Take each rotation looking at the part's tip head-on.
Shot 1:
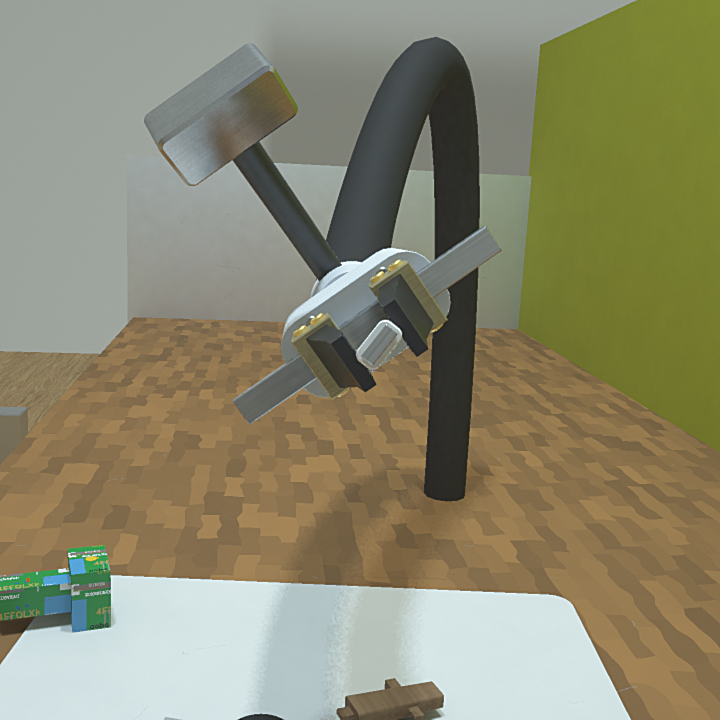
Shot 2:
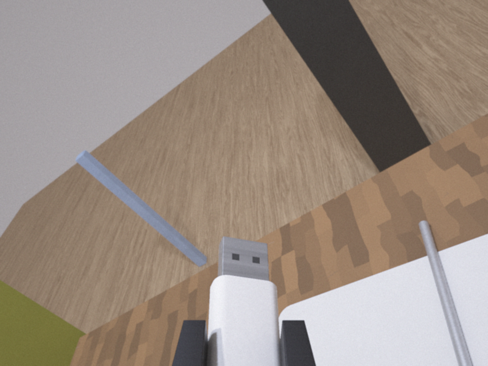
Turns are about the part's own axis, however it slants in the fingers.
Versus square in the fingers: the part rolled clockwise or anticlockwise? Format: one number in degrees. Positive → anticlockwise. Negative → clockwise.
17
